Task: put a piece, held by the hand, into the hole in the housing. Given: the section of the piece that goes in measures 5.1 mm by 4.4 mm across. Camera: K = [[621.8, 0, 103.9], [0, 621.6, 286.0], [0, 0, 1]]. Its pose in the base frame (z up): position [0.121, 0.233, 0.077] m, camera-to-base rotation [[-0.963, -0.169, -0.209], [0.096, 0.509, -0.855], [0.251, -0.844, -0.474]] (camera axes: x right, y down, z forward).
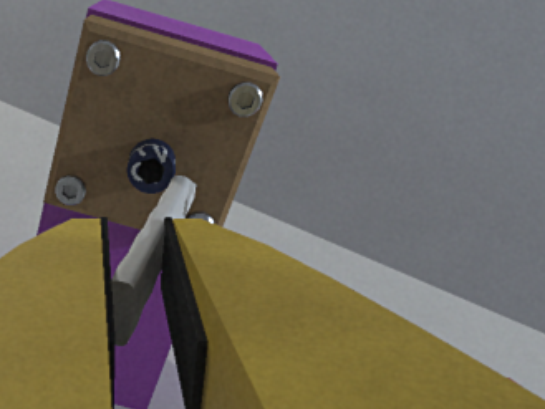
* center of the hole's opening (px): [151, 171]
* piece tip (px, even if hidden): [185, 187]
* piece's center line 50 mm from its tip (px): [127, 296]
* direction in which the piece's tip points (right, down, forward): [0.26, -0.42, 0.87]
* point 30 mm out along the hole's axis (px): [145, 228]
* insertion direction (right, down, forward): [0.10, -0.47, 0.88]
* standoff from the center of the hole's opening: 2 mm
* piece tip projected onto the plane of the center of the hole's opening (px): [185, 184]
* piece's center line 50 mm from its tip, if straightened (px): [191, 313]
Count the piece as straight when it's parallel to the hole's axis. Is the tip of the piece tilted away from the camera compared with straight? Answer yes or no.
yes
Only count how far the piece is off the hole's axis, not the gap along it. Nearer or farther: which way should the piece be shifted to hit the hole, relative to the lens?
Nearer
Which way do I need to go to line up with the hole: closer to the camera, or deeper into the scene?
Closer to the camera.
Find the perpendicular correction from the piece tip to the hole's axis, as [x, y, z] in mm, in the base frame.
[7.2, -1.5, 0.6]
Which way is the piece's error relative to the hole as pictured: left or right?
Right
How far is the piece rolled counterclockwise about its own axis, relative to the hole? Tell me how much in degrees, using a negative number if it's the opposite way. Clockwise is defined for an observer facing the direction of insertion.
+10.0
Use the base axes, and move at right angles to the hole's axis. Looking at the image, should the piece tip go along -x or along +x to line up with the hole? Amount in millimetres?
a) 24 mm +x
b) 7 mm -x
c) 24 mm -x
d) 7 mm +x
d
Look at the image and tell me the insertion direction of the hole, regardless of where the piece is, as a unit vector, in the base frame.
[-0.20, -0.98, 0.00]
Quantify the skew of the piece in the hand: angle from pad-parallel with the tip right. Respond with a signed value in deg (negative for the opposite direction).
+16.4
